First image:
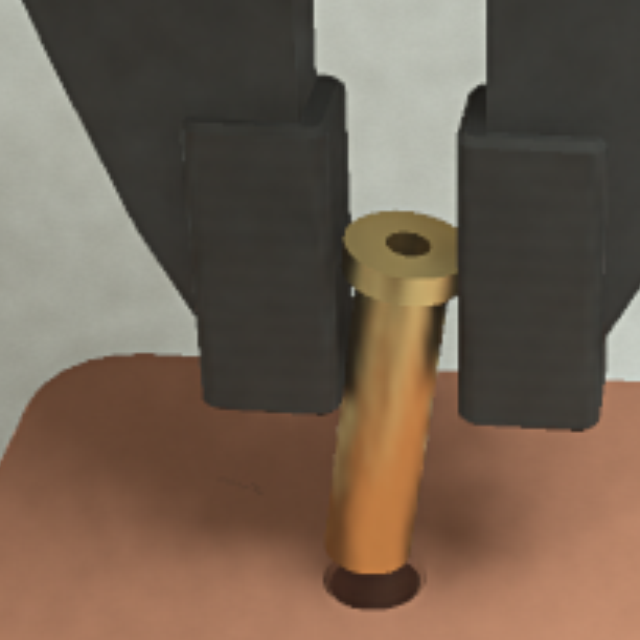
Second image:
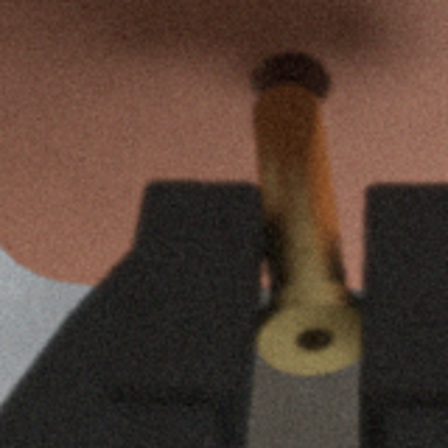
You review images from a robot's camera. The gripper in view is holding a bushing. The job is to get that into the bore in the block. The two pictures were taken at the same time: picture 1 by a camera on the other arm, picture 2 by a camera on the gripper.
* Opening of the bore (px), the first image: (374, 578)
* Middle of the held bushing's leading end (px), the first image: (367, 546)
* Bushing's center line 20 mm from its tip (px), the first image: (399, 309)
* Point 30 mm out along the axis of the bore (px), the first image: (360, 206)
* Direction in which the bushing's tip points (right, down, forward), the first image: [-0.14, 0.77, 0.63]
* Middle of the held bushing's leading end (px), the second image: (286, 111)
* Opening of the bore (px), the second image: (292, 83)
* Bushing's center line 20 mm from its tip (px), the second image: (308, 288)
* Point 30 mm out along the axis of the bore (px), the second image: (269, 356)
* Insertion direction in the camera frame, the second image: [0.04, -0.66, 0.75]
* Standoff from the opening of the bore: 3.2 mm
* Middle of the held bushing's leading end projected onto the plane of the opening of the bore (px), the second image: (288, 87)
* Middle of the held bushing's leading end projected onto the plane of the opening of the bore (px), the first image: (368, 582)
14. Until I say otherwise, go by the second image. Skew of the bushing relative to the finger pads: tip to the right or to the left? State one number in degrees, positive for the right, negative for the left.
-8
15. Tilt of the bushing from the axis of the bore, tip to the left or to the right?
Left
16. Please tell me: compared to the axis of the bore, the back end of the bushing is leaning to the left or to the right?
Right
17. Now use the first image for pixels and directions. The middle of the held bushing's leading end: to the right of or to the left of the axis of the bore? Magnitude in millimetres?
Left, 0.5 mm
